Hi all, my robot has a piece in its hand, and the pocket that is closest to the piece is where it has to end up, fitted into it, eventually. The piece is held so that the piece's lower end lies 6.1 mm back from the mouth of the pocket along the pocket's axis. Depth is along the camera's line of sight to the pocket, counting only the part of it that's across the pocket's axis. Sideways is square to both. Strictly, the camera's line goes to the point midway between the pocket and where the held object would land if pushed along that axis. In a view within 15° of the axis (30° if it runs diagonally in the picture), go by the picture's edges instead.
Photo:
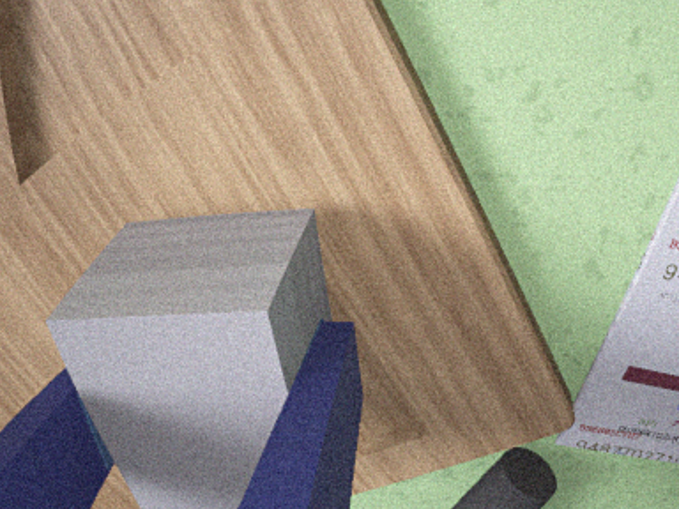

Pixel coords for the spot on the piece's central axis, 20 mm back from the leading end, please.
(213, 385)

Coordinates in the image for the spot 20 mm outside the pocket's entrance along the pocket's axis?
(287, 449)

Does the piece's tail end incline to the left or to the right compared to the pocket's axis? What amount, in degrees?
0 degrees

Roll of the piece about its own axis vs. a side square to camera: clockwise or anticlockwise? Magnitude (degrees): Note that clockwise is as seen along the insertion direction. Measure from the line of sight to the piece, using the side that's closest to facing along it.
34 degrees anticlockwise

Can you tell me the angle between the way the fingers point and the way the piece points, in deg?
8

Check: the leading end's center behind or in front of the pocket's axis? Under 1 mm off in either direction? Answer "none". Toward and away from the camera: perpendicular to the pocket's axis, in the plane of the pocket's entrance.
In front

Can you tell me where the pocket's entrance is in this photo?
(304, 387)

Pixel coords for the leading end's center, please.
(241, 322)

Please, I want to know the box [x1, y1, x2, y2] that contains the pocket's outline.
[174, 268, 431, 476]

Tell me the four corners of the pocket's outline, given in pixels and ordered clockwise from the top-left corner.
(174, 336), (318, 268), (431, 434), (296, 476)

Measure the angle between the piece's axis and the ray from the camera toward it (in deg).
40

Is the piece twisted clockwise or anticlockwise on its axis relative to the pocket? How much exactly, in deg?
23 degrees clockwise

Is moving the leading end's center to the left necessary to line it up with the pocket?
No

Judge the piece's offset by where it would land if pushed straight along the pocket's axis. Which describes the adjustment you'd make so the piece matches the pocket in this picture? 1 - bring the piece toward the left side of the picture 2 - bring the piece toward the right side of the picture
2

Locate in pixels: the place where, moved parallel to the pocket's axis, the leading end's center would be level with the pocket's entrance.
(249, 306)
